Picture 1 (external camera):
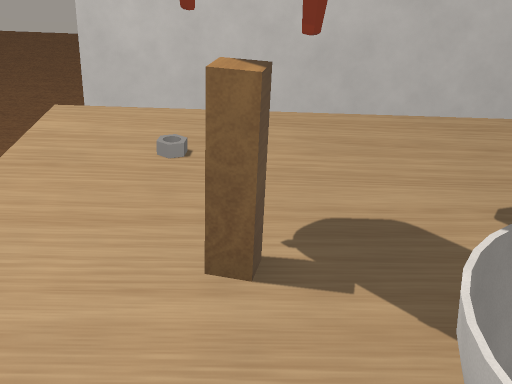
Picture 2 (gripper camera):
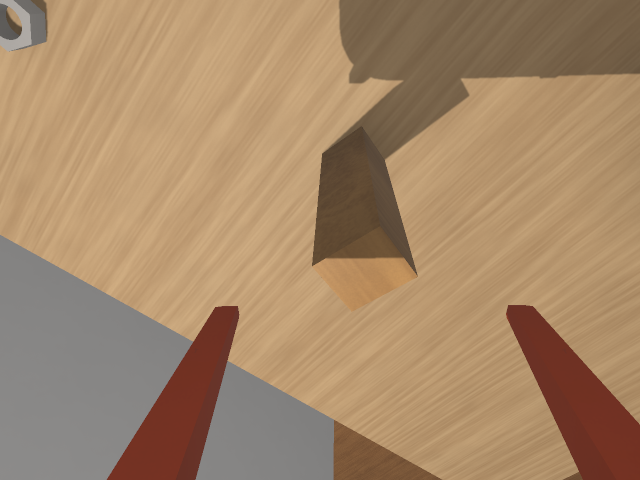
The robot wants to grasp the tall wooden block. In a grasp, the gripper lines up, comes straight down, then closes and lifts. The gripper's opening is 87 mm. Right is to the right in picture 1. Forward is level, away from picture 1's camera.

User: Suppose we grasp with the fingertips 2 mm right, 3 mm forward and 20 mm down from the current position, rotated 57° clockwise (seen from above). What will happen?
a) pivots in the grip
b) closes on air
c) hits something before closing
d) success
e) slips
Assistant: b
